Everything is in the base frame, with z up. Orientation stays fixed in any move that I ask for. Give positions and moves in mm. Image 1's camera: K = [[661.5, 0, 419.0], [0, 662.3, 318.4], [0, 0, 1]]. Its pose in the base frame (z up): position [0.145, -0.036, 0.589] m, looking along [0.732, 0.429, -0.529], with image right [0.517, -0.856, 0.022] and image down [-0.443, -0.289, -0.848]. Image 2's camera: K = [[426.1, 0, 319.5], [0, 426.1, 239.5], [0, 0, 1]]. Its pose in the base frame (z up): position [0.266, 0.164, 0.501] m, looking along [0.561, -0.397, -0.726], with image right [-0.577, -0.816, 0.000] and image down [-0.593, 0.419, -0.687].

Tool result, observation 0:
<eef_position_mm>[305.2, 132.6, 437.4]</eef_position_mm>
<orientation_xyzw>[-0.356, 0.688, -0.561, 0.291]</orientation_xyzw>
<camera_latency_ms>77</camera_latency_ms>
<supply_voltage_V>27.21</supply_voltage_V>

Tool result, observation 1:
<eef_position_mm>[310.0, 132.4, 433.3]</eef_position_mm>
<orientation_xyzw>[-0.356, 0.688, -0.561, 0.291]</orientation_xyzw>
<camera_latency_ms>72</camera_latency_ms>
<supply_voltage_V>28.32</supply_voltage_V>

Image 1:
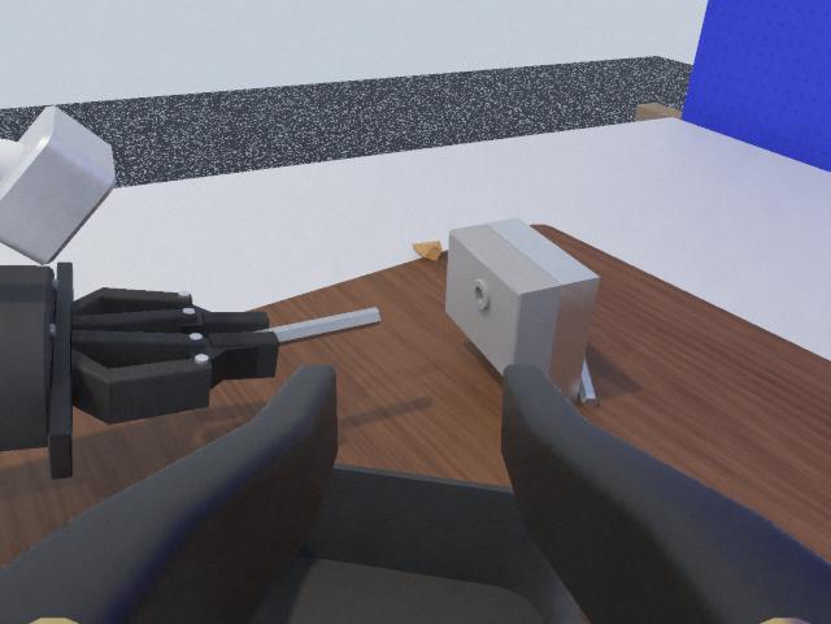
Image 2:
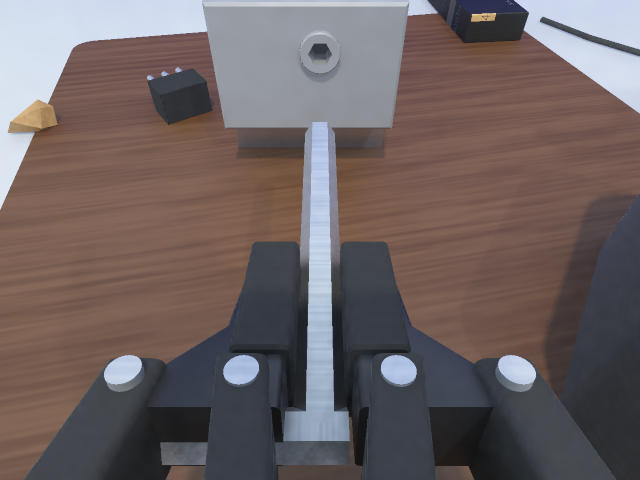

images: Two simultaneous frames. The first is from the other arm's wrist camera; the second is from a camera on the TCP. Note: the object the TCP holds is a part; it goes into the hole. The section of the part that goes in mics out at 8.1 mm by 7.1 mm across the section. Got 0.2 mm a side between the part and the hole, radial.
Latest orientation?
[-0.356, 0.688, -0.561, 0.291]
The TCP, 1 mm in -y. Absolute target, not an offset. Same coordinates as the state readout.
[310.0, 131.4, 433.3]
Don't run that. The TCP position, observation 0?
[305.2, 132.6, 437.4]
